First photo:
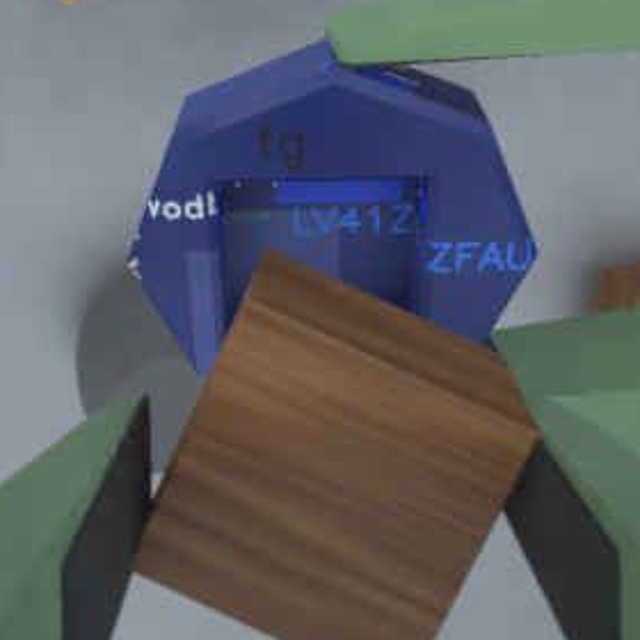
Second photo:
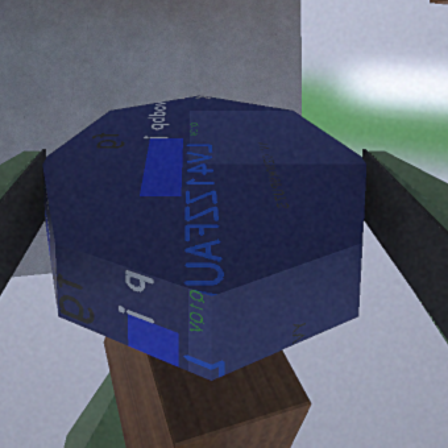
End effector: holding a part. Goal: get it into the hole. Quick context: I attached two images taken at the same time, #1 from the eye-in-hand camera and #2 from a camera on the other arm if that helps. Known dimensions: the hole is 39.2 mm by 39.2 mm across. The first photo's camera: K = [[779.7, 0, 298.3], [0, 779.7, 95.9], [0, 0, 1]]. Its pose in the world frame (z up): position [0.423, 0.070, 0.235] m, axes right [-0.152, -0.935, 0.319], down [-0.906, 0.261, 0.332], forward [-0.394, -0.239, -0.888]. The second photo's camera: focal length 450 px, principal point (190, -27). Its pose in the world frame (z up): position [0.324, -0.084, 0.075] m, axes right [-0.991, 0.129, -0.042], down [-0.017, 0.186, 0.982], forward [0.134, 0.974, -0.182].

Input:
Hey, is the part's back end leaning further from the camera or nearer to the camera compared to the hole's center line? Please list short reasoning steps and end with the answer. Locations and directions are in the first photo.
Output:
Leading end at (331, 411)
20 mm back along its center line: (327, 489)
If it were straight, that would be at (339, 531)
The difference has a component of 35.3 px nearer to the camera
At about 5.55 px/mm, that's 35.3 / 5.55 = 6.4 mm
Its back end leans asin(6.4 / 20) = 19° that way, so its leading end points further from the camera
=> Nearer

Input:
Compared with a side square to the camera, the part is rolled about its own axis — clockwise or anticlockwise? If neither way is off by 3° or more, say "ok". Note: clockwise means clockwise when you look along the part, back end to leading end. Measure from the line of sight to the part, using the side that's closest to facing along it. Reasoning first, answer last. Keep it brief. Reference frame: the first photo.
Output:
Across its leading end, its midline runs from (218, 359) to (444, 464)
Square to the camera, that would run from (208, 403) to (456, 419)
So it's rolled about 22° clockwise
=> Clockwise

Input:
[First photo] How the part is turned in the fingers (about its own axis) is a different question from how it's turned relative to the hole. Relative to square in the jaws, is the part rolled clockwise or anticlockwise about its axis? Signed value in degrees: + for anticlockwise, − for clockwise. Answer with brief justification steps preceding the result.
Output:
Across its leading end, its midline runs from (218, 359) to (444, 464)
Square in the fingers, that would run from (208, 410) to (456, 412)
So it's rolled about 25° clockwise
=> -25

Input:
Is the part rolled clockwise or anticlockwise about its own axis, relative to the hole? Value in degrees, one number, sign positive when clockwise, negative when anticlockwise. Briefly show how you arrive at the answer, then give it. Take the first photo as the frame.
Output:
Across its leading end, its midline runs from (218, 359) to (444, 464)
Matched to the hole, that would run from (208, 408) to (456, 414)
So it's rolled about 25° clockwise
=> 25

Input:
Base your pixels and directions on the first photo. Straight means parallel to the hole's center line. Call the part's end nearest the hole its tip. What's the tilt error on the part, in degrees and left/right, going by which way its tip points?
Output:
3° right
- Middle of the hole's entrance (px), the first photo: (322, 275)
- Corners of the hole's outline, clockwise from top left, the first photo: (213, 188), (429, 183), (419, 353), (225, 358)
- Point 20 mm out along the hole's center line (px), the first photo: (326, 347)
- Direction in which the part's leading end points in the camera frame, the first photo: [0.06, -0.09, 0.99]
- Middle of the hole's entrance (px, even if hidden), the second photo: (213, 219)
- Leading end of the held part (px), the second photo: (213, 336)
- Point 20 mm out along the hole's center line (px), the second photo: (212, 289)
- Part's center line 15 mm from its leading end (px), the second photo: (195, 379)
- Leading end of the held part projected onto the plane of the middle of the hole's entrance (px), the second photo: (213, 219)
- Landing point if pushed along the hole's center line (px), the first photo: (322, 276)
